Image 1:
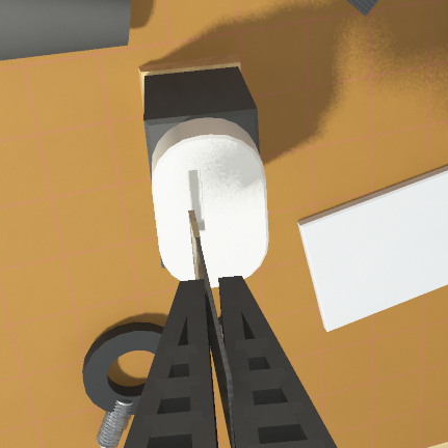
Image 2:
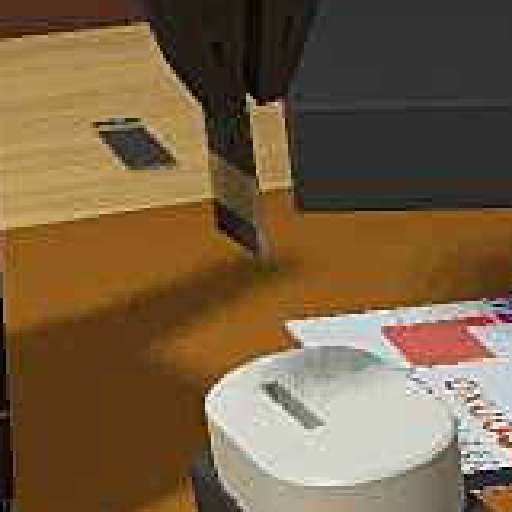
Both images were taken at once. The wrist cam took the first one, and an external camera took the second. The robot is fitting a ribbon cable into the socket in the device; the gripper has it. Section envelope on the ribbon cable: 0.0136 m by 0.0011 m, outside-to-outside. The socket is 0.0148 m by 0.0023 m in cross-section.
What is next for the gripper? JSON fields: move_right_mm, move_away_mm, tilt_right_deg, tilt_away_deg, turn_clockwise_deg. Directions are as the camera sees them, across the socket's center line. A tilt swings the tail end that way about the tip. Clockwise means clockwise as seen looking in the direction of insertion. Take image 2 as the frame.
{"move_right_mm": 2.7, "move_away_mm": -2.2, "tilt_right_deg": -2, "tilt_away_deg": -2, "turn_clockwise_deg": 0}

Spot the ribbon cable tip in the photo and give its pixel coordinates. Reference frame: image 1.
(194, 242)

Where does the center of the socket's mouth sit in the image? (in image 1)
(197, 201)

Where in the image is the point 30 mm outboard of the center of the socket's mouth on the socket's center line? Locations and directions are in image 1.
(209, 282)

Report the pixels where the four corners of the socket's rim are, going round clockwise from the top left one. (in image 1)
(188, 171), (199, 170), (205, 230), (194, 232)

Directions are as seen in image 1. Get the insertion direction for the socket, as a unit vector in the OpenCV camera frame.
[-0.08, -0.37, 0.93]

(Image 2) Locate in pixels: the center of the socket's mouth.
(291, 403)

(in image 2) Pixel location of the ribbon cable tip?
(242, 242)

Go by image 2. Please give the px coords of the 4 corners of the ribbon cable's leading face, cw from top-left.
(216, 228), (224, 226), (268, 256), (260, 259)

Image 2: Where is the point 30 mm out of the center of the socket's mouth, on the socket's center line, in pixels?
(254, 178)

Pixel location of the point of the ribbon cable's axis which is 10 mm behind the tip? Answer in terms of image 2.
(231, 163)

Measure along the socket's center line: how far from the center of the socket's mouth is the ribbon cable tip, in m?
0.0214 m

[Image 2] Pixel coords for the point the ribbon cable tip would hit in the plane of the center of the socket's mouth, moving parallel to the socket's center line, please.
(268, 399)

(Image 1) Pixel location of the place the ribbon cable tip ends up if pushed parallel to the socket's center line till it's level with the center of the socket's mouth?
(187, 190)

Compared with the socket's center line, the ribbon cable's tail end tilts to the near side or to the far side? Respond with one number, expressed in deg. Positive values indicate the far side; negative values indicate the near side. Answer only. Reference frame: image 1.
-1
